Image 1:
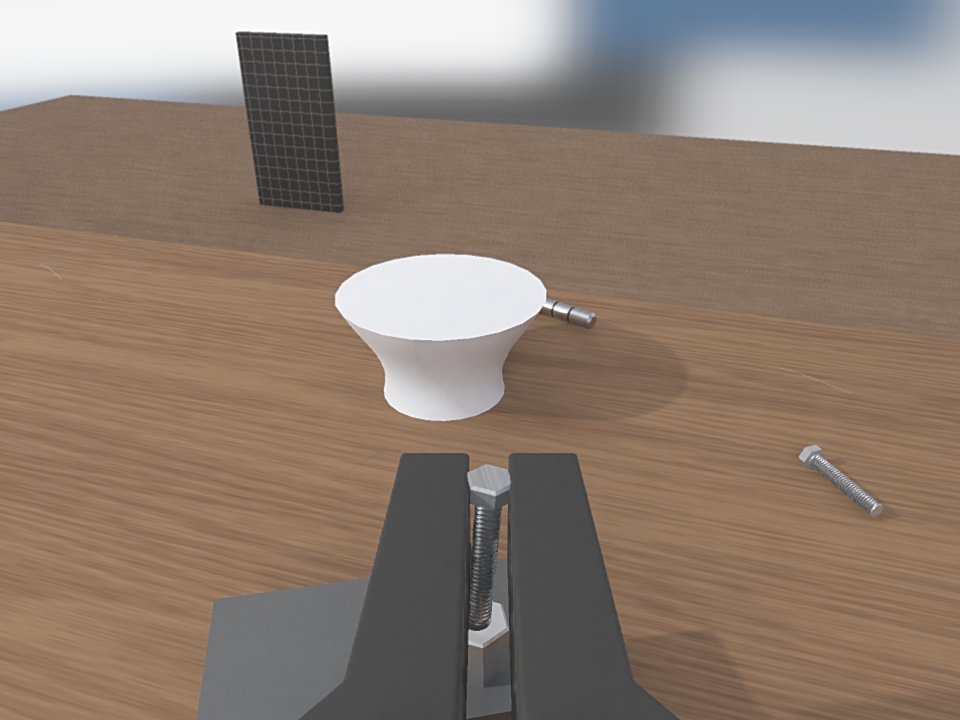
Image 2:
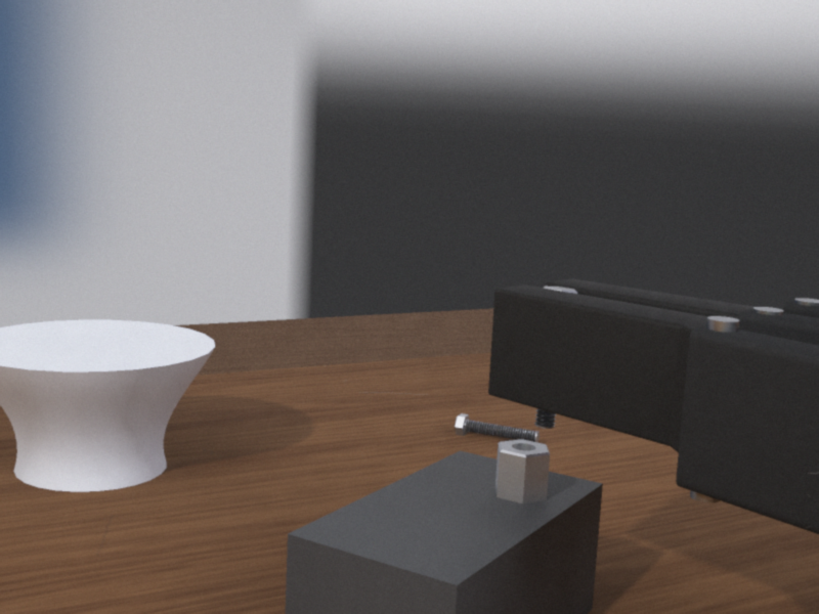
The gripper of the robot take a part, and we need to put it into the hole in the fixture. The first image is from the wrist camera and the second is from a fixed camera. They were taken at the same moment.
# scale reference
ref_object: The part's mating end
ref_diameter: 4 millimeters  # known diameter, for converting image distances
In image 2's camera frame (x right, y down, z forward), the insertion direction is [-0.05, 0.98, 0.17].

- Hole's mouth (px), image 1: (476, 619)
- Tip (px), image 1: (478, 616)
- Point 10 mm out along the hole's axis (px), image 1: (476, 573)
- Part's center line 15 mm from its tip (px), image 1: (485, 542)
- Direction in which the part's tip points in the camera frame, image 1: [-0.07, 0.87, 0.48]
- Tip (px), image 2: (544, 426)
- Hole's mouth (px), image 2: (523, 446)
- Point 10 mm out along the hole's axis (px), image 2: (527, 397)
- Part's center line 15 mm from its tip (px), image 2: (553, 349)
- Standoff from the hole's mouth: 5.1 mm
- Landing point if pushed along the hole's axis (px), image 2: (542, 451)
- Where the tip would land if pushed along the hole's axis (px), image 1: (478, 640)
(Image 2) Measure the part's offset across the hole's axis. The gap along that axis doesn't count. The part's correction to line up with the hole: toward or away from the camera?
Away
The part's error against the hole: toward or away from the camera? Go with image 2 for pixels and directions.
Toward
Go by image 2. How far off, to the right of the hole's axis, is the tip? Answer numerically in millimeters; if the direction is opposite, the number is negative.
3.7
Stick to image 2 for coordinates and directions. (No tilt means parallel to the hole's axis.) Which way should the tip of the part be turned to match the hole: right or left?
Right
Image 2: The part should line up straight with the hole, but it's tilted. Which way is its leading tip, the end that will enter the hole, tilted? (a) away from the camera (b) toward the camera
b
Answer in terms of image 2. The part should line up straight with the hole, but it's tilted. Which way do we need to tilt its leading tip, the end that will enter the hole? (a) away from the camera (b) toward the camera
a
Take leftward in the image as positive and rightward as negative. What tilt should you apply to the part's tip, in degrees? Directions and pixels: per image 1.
-4°
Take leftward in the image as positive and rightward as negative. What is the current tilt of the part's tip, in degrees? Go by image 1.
4°
